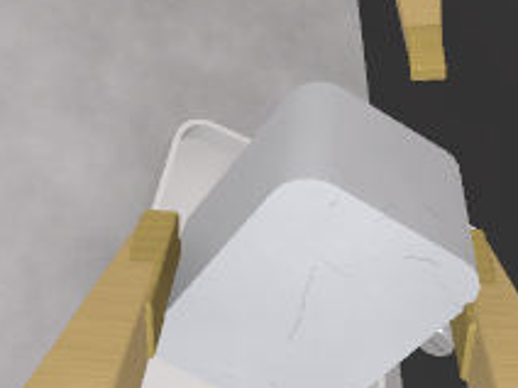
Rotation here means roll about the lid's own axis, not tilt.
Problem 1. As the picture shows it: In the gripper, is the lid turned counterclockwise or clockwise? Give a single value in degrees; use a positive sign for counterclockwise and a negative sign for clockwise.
-32

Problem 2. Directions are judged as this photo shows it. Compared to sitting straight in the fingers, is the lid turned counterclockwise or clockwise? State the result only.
Clockwise

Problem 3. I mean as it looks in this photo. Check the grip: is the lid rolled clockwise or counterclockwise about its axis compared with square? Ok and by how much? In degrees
Clockwise, 32°

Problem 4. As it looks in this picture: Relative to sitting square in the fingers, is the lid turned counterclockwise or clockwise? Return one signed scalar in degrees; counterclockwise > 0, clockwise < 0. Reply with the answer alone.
-32

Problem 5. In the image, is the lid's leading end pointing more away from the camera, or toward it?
Away
